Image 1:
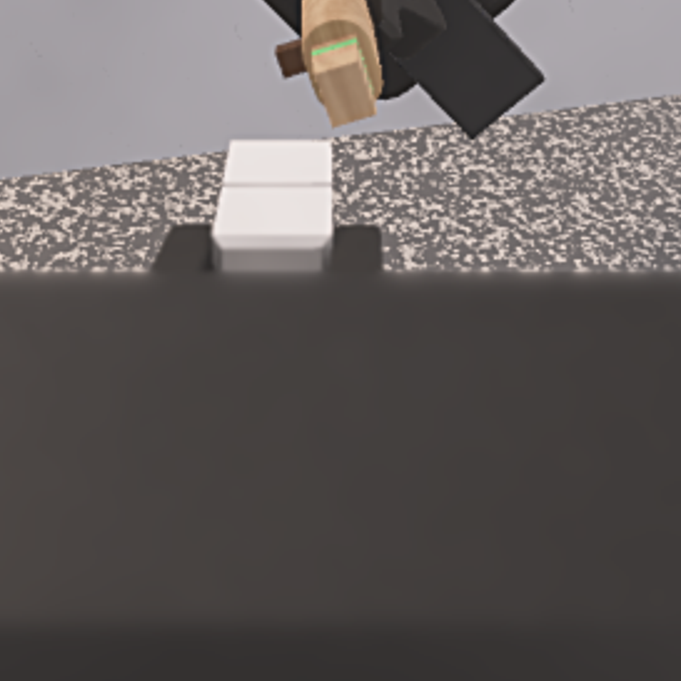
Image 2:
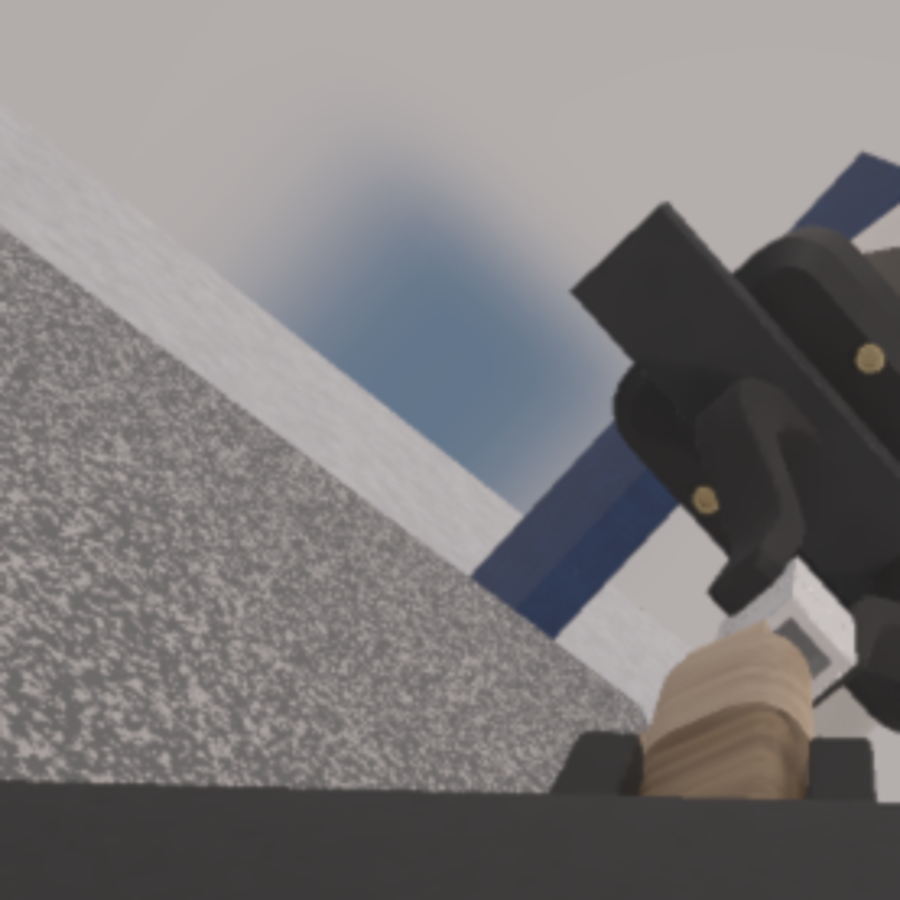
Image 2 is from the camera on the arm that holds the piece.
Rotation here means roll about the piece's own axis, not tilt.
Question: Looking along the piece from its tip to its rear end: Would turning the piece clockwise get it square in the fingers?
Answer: no
